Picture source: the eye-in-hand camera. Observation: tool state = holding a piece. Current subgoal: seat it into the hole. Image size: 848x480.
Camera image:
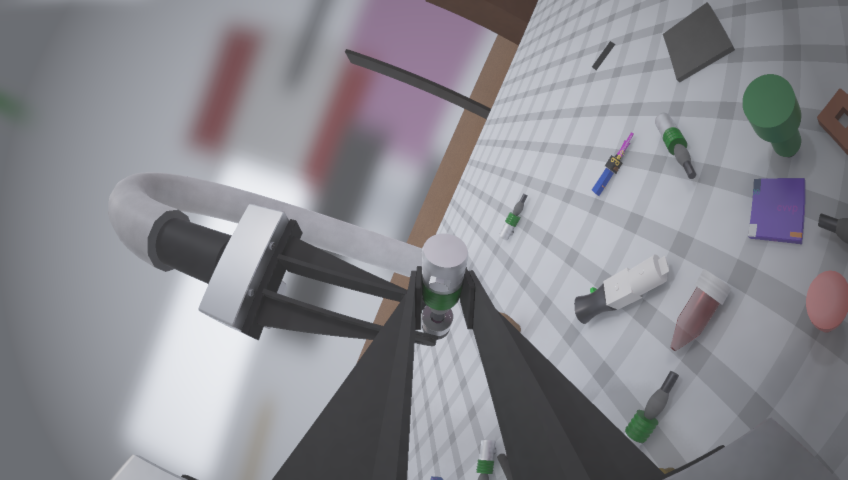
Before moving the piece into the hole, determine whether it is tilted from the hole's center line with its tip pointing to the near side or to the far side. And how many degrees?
near side, 4°
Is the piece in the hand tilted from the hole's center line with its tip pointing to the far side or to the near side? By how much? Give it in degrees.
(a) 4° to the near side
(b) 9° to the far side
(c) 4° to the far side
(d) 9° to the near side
a
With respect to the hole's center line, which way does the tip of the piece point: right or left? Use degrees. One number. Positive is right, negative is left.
+1
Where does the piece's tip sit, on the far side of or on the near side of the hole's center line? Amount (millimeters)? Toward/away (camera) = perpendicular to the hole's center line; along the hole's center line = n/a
near side, 0.2 mm
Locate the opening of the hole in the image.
[437, 316]
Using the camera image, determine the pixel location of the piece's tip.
[438, 315]
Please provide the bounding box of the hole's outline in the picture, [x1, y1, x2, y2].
[430, 309, 444, 323]
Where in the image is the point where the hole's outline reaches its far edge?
[438, 309]
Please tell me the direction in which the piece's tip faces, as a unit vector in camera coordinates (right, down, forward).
[0.00, 0.55, 0.84]
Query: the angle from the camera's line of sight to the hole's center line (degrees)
16°
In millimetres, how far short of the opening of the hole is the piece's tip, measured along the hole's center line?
2.7 mm
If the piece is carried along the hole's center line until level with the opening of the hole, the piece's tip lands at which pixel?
[438, 316]
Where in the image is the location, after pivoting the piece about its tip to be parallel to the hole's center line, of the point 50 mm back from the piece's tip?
[443, 281]
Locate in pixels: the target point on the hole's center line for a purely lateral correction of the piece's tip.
[437, 314]
